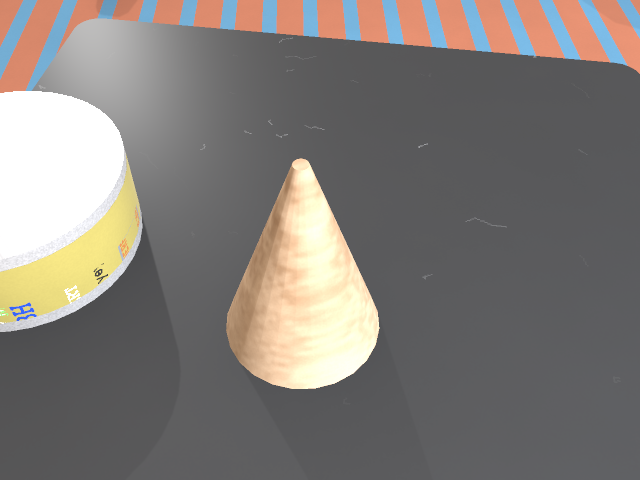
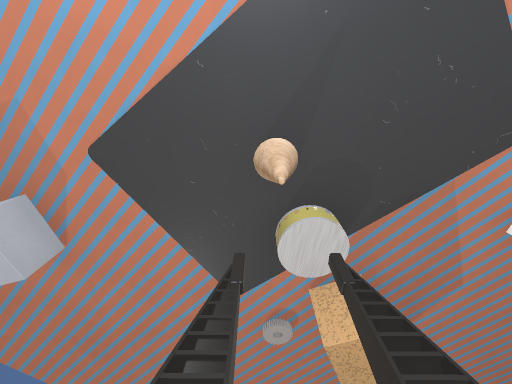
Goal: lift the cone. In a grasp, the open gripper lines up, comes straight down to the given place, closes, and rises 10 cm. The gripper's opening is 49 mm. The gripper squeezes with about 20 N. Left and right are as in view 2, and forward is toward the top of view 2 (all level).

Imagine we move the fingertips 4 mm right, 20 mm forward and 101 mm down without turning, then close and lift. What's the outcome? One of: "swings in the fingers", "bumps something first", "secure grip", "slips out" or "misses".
secure grip

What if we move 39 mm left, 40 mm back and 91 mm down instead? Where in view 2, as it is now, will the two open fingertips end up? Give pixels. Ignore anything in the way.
[212, 231] and [260, 231]

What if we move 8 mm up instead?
[244, 267] and [332, 267]

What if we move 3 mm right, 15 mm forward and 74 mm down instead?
[252, 187] and [309, 187]

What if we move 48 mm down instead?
[248, 218] and [311, 218]

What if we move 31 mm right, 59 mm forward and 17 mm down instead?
[301, 152] and [389, 152]

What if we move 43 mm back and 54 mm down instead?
[249, 257] and [304, 257]

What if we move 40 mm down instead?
[248, 223] and [313, 223]

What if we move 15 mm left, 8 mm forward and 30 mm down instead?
[226, 220] and [296, 220]
